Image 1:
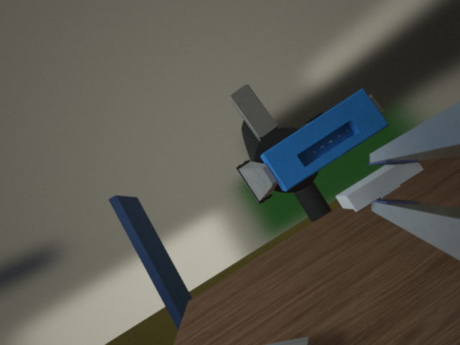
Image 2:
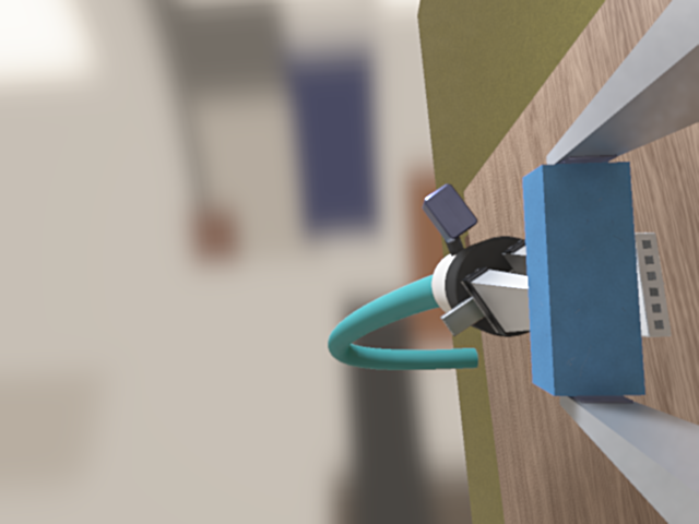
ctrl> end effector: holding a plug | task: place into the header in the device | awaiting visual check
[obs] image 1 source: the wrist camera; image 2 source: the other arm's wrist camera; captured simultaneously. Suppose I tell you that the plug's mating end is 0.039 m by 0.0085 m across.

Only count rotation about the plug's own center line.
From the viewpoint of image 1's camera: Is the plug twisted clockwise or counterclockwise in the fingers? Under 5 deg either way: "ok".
counterclockwise
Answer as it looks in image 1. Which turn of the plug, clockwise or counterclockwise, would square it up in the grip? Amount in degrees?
clockwise, 31 deg
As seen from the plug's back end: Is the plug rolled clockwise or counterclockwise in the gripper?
counterclockwise
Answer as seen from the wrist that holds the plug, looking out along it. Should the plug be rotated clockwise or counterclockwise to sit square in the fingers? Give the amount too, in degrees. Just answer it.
clockwise, 31 deg
